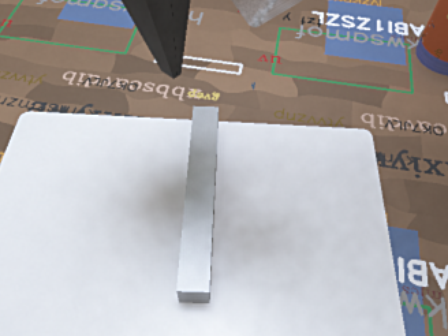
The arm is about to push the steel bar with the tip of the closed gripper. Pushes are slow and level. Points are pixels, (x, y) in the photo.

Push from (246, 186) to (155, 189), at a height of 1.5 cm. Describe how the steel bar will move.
It slides, and turns counterclockwise by about 35° (seen from above).
